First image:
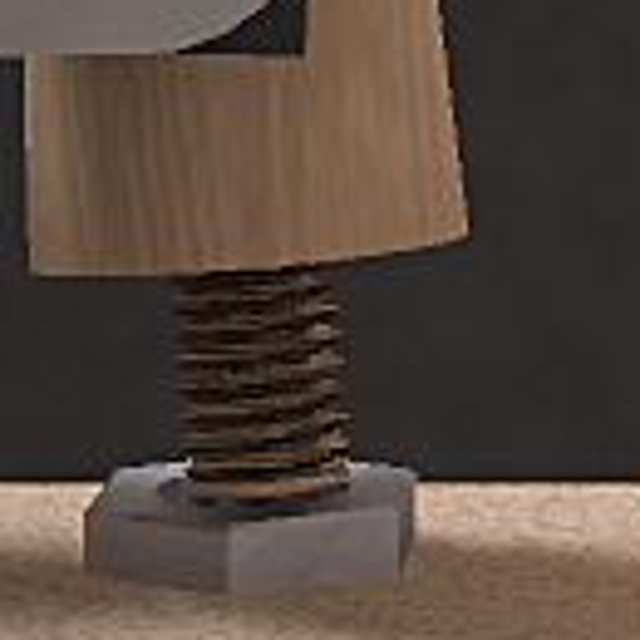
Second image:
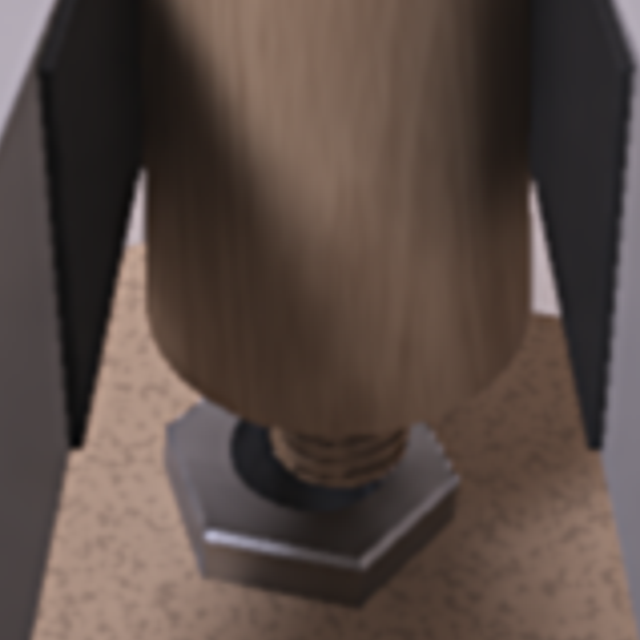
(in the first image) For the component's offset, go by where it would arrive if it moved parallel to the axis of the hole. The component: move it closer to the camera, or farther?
Farther

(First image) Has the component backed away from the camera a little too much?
No

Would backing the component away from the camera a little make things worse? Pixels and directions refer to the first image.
No

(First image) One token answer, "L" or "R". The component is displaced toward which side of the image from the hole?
R

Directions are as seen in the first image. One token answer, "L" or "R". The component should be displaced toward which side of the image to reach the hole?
L

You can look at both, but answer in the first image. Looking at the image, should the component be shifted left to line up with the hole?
Yes

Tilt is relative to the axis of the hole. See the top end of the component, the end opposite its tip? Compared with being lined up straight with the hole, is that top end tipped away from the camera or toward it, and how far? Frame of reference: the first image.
Away from the camera, 4 degrees.

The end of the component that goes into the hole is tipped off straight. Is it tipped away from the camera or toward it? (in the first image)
toward

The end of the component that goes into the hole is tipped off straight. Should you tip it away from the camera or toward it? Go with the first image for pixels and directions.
away

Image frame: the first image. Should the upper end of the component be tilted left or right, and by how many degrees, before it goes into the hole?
Right, 4 degrees

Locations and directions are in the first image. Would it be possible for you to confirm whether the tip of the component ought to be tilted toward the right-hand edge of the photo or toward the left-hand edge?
It ought to be tilted toward the left-hand edge.
